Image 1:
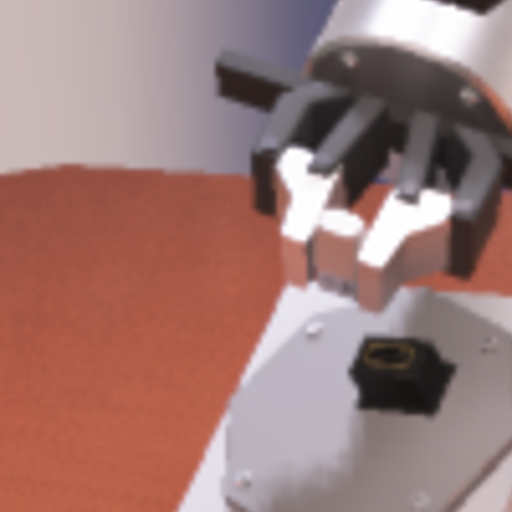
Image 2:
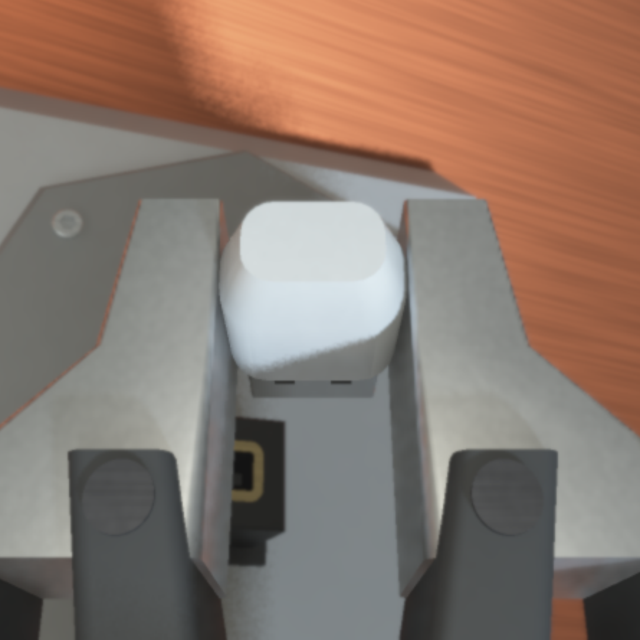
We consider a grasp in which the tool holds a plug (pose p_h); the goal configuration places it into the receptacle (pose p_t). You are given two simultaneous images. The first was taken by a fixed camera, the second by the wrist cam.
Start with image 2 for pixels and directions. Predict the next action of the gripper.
Tilt the plug's rear end 22.0 deg to the right, pivoting on its tip. Move the plug 1.4 mm to the left and 2.0 mm toward the bottom of the picture. Then slide it straight in.
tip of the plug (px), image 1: [340, 289]
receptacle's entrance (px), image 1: [388, 355]
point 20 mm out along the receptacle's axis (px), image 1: [363, 310]
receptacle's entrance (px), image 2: [206, 468]
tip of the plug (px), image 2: [312, 376]
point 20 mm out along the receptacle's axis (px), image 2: [260, 426]
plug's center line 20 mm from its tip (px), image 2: [312, 299]
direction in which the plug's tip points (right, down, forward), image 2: [0.00, 0.55, 0.84]
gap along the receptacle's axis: 31.6 mm
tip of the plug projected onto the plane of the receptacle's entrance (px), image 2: [218, 452]
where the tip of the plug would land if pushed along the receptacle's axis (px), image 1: [381, 361]
